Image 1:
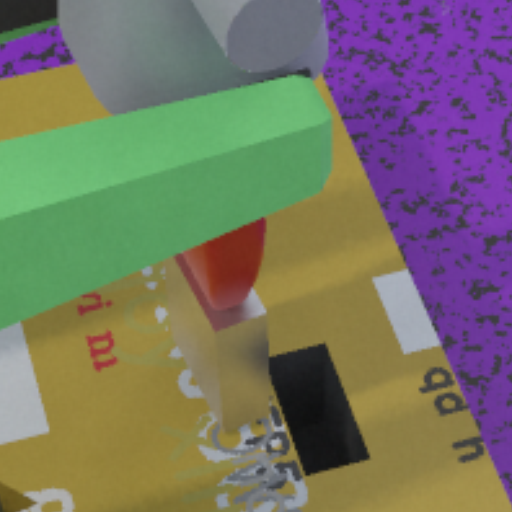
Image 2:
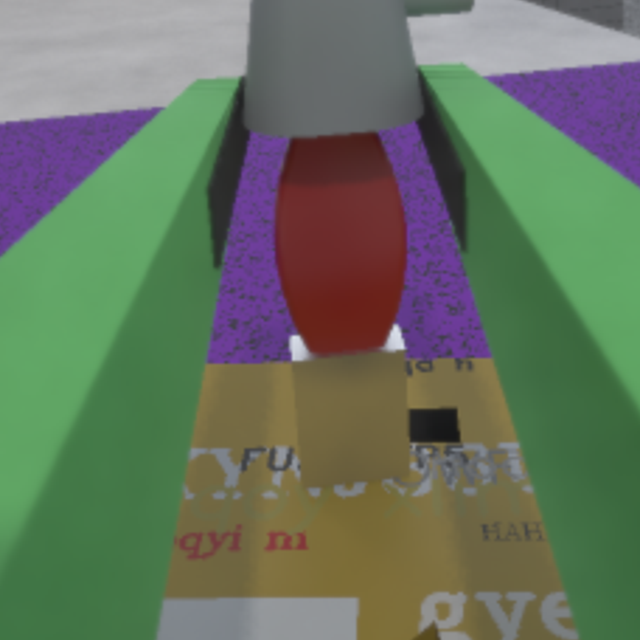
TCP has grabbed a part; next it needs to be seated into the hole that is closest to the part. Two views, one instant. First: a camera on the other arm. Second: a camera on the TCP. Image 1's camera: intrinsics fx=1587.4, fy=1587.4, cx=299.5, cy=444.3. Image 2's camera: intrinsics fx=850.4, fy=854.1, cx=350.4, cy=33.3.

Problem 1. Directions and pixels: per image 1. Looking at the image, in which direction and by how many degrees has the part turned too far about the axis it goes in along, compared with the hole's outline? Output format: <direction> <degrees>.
counterclockwise 8.1

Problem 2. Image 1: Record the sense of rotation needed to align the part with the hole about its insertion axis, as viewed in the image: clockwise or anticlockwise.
clockwise

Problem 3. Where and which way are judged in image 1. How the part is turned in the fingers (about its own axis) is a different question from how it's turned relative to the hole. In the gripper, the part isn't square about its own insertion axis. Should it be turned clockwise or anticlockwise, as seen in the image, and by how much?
clockwise, 3.4°

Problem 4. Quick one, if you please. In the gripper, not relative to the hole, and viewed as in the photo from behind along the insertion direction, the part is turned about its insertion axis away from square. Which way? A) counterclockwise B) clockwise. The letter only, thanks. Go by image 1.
A

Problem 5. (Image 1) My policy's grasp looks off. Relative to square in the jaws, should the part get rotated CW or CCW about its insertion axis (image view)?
CW

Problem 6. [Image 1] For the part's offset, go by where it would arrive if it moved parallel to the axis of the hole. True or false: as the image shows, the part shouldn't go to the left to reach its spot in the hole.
True

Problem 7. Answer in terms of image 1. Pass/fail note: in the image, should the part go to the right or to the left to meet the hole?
To the right

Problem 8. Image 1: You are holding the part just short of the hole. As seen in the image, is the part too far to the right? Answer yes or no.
No

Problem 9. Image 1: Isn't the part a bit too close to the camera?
No

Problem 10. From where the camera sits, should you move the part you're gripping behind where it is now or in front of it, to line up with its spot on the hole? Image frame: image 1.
In front

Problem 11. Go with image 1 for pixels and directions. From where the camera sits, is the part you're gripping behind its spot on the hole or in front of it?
Behind
